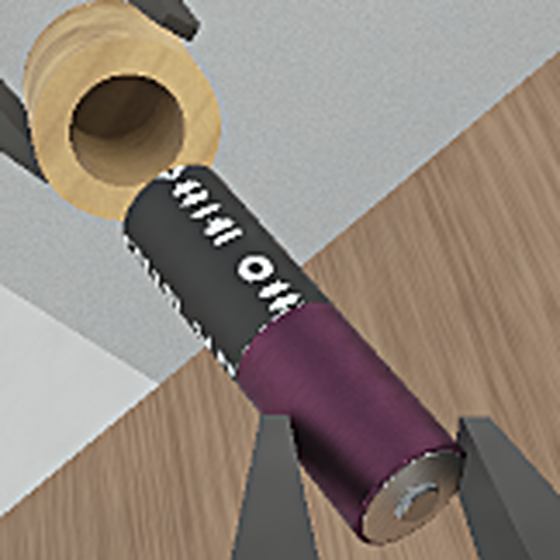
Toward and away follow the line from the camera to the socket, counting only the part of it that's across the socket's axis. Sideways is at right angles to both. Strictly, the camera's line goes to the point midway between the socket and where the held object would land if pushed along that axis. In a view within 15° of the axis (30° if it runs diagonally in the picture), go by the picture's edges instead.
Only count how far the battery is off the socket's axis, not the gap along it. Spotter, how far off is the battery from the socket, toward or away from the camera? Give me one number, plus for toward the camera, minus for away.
-5.0 mm
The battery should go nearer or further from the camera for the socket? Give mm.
Nearer, 5.0 mm.
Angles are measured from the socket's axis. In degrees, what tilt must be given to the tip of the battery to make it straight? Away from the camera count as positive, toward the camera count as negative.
+30°
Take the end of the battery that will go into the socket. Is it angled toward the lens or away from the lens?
Toward the lens
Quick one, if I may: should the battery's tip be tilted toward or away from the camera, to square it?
Away
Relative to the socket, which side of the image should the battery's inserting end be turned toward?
Right
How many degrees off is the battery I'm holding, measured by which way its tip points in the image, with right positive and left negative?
-13°
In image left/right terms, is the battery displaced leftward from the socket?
No
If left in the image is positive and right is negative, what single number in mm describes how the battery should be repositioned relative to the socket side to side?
+1.2 mm
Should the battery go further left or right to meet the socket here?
left
